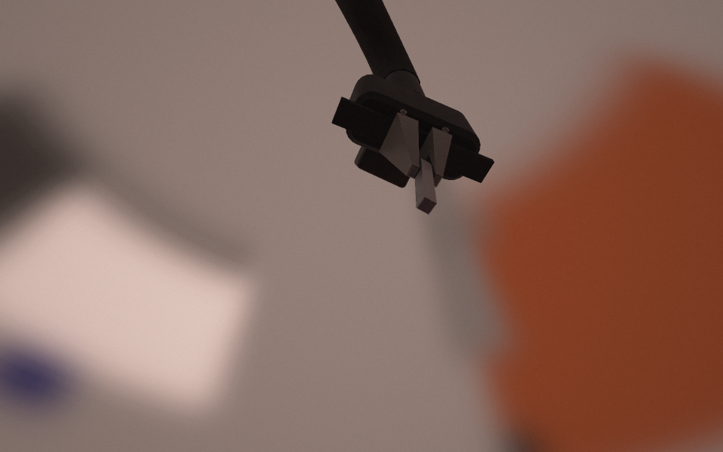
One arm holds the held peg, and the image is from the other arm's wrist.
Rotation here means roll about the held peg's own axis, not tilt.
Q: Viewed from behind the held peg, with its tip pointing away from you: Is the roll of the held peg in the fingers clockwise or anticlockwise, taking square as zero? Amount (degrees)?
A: anticlockwise, 6°
